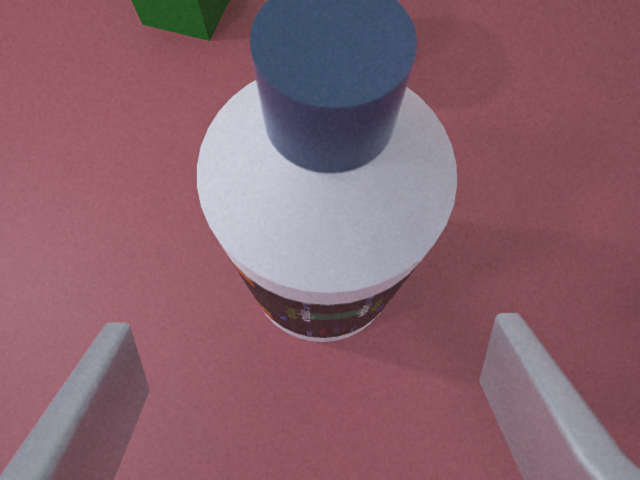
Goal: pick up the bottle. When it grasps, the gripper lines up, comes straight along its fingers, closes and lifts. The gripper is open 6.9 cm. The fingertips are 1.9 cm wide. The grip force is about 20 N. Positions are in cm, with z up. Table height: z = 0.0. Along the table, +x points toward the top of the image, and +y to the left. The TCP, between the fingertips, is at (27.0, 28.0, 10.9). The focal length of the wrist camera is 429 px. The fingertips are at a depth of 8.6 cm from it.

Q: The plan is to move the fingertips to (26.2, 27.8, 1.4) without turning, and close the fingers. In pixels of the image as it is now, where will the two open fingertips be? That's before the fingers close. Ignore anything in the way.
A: (233, 399) and (405, 394)

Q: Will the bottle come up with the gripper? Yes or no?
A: No

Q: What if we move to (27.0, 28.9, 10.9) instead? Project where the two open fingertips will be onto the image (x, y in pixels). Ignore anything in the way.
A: (97, 359) and (444, 350)

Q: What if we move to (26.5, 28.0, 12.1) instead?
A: (109, 380) and (516, 370)

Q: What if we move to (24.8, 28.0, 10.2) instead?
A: (139, 479) and (487, 468)

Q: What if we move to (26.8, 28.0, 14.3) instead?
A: (31, 356) and (591, 342)
